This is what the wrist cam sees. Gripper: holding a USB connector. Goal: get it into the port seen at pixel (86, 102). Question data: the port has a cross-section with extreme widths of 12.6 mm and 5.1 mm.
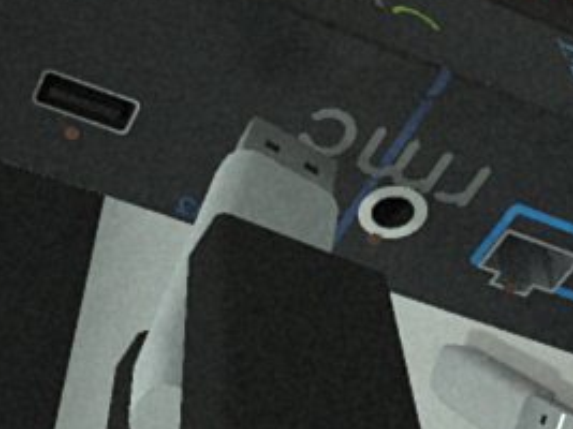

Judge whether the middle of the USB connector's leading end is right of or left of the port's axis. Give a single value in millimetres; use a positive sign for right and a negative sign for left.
26.2
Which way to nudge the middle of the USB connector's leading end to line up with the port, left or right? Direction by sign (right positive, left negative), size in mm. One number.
-26.2
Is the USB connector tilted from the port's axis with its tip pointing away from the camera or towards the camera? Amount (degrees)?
away, 12°
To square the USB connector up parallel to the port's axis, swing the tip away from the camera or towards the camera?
towards
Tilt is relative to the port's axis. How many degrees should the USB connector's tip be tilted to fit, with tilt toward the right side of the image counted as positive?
-11°
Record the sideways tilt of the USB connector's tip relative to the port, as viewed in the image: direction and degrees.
Right, 11°
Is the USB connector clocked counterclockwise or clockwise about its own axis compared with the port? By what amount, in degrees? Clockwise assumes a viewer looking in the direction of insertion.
clockwise, 2°
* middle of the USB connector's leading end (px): [288, 151]
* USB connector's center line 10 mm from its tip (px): [277, 188]
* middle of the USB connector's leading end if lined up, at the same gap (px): [77, 146]
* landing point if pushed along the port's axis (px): [285, 107]
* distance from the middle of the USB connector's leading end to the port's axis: 26.2 mm
